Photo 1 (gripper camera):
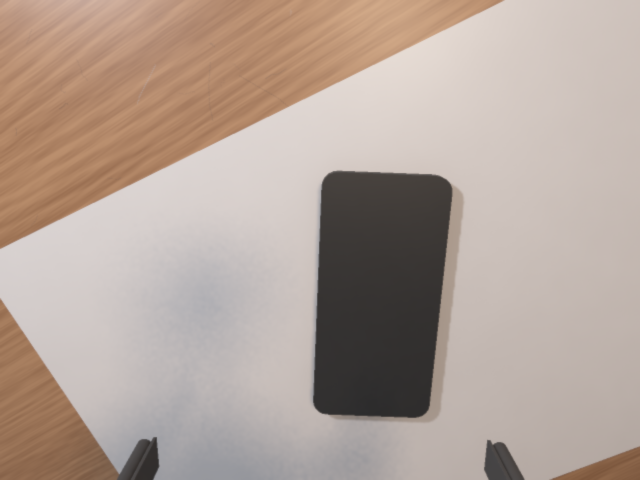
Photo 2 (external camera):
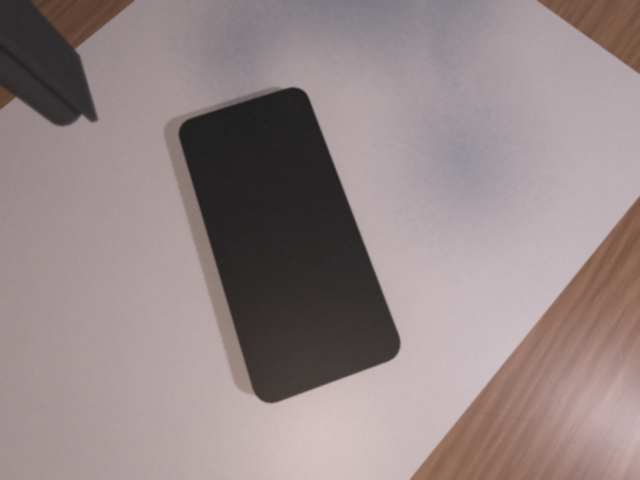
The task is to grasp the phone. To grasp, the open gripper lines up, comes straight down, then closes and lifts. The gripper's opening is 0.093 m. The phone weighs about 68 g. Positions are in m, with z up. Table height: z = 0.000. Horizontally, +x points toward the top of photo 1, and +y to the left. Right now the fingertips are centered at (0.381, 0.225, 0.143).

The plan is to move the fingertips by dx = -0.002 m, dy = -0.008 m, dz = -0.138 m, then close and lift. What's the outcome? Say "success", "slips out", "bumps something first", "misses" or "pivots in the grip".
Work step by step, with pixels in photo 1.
Open fingertips: (254, 290) and (419, 291)
Their height above the table: 0.005 m
Way in: a finger hits the phone at (420, 301).
Answer: bumps something first

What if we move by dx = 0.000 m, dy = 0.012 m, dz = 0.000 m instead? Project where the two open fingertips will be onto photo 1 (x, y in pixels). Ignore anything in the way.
(116, 450) and (443, 453)

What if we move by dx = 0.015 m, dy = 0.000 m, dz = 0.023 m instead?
(117, 463) and (523, 466)
